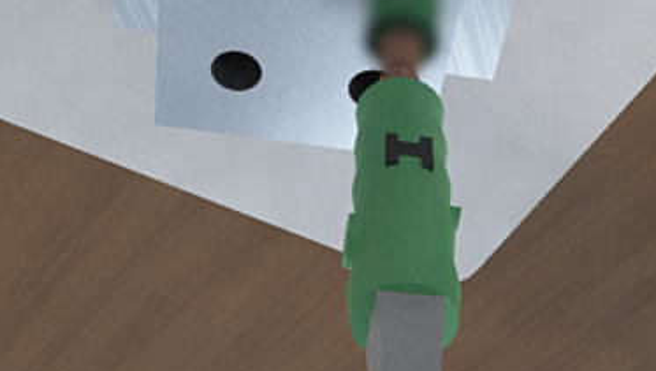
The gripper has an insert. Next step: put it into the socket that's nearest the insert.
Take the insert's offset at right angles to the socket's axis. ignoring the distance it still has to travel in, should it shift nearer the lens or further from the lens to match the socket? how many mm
further from the lens, 2 mm

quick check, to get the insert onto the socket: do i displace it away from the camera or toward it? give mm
away from the camera, 2 mm

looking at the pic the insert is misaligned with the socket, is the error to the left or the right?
to the right

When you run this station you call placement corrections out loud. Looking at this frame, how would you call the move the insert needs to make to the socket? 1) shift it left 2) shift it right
1

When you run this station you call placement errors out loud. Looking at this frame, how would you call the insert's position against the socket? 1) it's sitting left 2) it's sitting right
2

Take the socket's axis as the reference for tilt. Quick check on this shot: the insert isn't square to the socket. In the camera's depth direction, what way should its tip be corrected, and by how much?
Toward the camera, 6°

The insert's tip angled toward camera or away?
away
